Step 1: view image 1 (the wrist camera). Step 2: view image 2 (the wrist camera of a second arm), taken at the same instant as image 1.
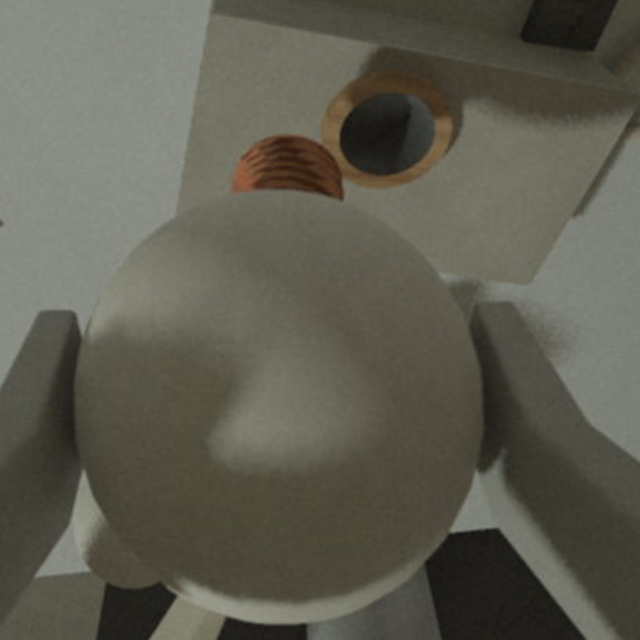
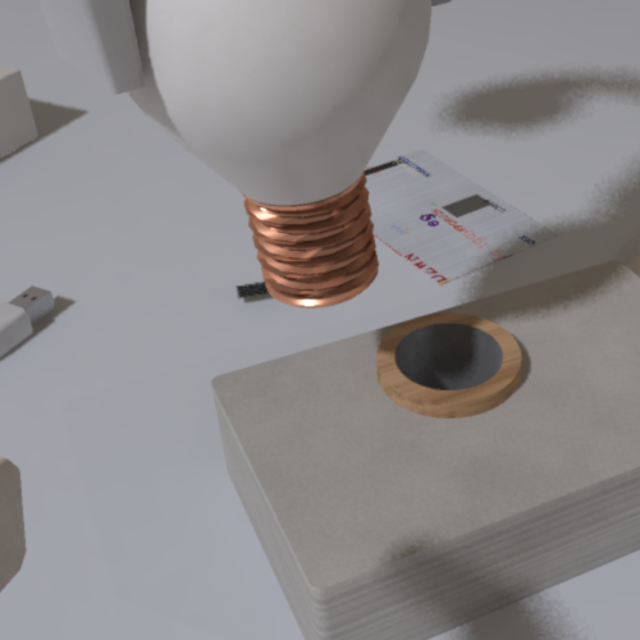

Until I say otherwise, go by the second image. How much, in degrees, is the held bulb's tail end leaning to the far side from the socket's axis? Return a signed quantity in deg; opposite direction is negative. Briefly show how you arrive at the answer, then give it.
Leading end at (322, 275)
50 mm back along its center line: (278, 58)
If it were straight, that would be at (303, 54)
The difference has a component of 2.1 px to the near side
At about 2.04 px/mm, that's 2.1 / 2.04 = 1.0 mm
Its tail end leans asin(1.0 / 50) = 1° that way, so its leading end points to the far side
Final answer: -1
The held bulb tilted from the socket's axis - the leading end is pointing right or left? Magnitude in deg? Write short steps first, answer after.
Leading end at (322, 275)
50 mm back along its center line: (278, 58)
If it were straight, that would be at (303, 54)
The difference has a component of 25.0 px left
At about 5.34 px/mm, that's 25.0 / 5.34 = 4.7 mm
Its tail end leans asin(4.7 / 50) = 5° that way, so its leading end points right
Final answer: 5° right
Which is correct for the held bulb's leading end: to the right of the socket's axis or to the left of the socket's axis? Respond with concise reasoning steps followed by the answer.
Leading end at (322, 275), socket at (448, 355)
Gap along the axis ≈ 32.9 mm
Pushed straight in, it lands at (332, 389)
Its miss has a component of 117.7 px left
Scale that way ≈ 4.07 px/mm
Offset = 117.7 / 4.07 = 28.9 mm
Final answer: Left
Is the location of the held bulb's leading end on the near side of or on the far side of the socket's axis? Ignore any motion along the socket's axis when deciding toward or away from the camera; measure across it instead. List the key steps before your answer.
The second image: leading end at (322, 275), socket at (448, 355)
The first image: leading end at (287, 179), socket at (387, 135)
Let g be the gap along the axis, d the offset away from the second image's camera, and s the offset to the right in the second image
s ≈ -28.9 mm
In the second image it looks 17.2 mm out along the axis: 0.78 g + 0.62 d + 0.05 s = 17.2
In the first image it looks -24.9 mm across the axis (right is positive): 0.86 d + 0.52 s = -24.9
Solving: g = 33.0 mm, d = -11.5 mm
Final answer: Near side
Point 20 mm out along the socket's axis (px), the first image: (401, 173)
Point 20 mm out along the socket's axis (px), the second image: (449, 289)
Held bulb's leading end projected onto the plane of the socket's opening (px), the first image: (281, 115)
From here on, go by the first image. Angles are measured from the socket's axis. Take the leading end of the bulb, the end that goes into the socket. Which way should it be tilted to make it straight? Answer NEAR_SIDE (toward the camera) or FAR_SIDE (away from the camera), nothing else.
NEAR_SIDE
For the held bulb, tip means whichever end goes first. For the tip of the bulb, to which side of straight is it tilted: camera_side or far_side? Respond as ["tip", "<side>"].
["tip", "far_side"]
